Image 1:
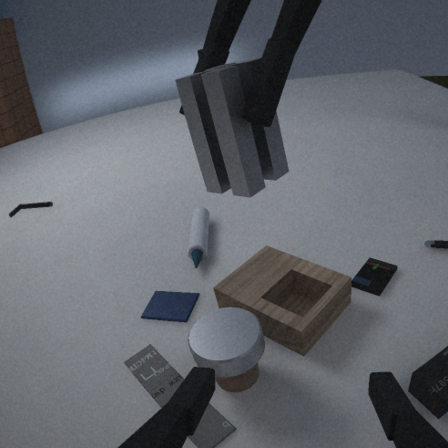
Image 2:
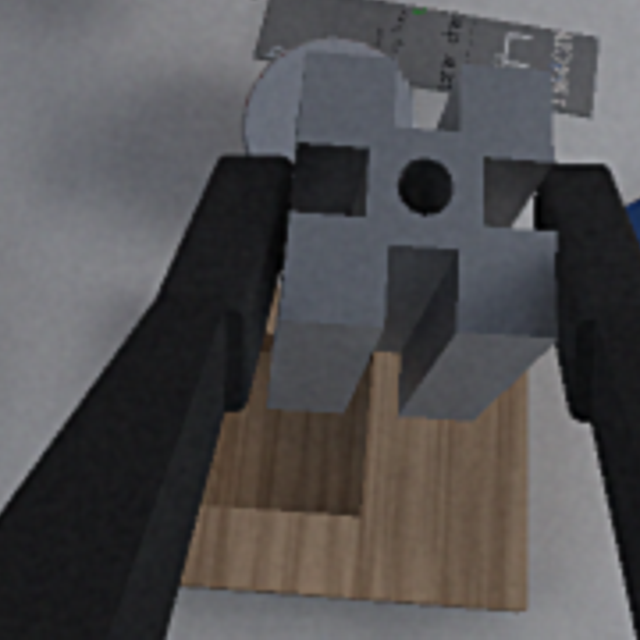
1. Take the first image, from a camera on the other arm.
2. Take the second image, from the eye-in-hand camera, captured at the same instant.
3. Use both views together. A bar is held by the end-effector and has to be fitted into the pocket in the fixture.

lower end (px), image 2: (376, 304)
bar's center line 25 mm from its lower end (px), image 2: (394, 261)
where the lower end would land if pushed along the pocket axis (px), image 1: (266, 288)
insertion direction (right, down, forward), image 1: [0.09, 0.81, 0.57]
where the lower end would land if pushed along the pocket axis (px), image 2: (382, 385)
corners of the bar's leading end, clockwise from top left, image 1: (207, 192), (246, 168), (289, 171), (250, 197)

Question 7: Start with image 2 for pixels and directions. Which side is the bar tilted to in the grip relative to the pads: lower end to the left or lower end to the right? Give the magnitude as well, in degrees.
6° left
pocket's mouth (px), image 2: (290, 419)
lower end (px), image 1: (248, 181)
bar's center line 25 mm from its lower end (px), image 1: (236, 134)

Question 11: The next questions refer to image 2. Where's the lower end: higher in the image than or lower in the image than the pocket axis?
higher

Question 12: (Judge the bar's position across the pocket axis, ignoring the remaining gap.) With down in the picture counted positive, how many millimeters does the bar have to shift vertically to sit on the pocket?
6.2 mm
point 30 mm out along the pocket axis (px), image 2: (277, 394)

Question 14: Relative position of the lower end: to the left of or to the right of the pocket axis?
right

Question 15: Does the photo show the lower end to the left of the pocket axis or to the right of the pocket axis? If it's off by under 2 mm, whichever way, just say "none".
right
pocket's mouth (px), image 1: (296, 291)

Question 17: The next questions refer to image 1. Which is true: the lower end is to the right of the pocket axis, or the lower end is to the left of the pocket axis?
left
